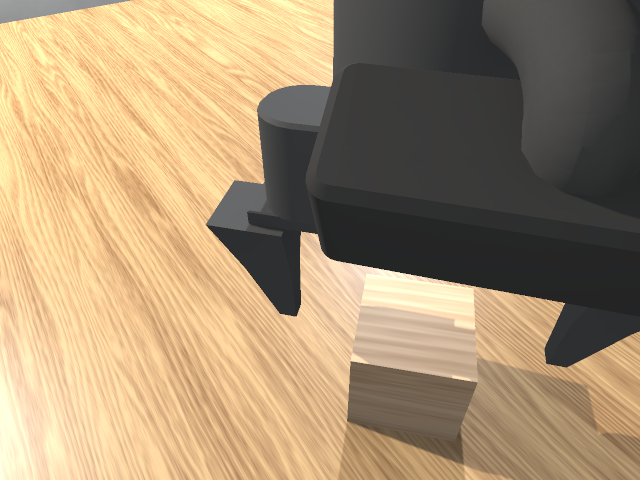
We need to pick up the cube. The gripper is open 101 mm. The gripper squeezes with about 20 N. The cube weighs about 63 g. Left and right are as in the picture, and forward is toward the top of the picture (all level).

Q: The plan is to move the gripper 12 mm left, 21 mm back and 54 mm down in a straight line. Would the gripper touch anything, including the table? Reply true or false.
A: true
